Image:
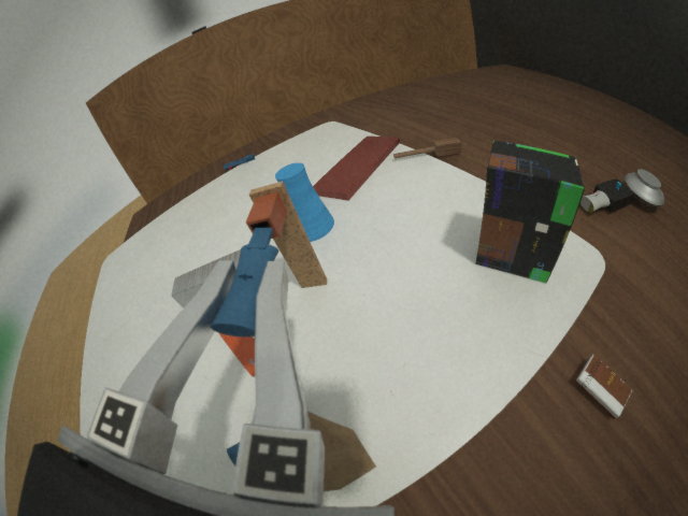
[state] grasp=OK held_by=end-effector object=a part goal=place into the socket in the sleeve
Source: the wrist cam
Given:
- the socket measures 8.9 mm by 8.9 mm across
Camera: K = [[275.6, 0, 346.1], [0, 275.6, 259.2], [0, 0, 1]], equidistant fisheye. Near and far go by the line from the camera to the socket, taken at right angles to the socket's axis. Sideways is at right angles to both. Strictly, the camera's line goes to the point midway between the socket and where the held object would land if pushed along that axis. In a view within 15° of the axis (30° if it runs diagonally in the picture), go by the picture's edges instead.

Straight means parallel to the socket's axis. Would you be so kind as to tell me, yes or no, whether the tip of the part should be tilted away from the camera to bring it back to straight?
No
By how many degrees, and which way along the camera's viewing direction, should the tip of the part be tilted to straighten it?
3° toward the camera
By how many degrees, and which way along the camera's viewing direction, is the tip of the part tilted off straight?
3° away from the camera
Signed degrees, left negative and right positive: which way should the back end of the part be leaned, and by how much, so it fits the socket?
+3°
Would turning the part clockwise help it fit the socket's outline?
No.
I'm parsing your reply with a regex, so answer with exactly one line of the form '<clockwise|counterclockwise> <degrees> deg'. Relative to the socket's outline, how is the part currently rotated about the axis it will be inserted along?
clockwise 14 deg
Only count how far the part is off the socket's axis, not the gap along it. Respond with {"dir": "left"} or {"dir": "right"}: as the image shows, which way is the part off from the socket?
{"dir": "right"}
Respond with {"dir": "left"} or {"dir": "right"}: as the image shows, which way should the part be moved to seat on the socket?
{"dir": "left"}
